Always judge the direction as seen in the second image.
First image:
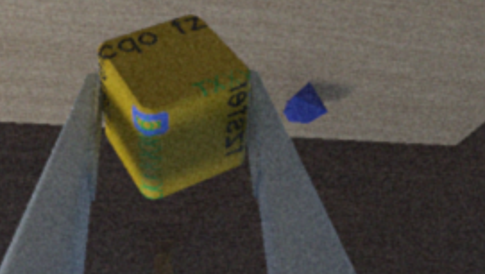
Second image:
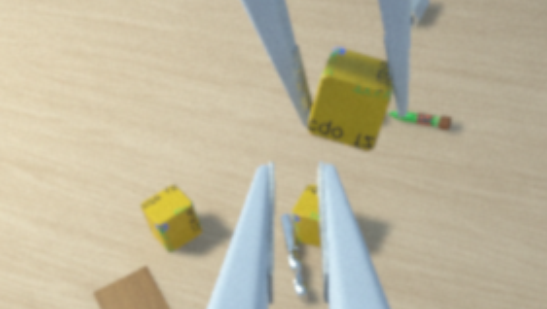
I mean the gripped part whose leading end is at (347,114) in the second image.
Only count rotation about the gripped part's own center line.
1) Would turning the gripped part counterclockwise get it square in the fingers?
yes

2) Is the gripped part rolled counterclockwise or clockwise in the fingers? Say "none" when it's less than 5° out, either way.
clockwise
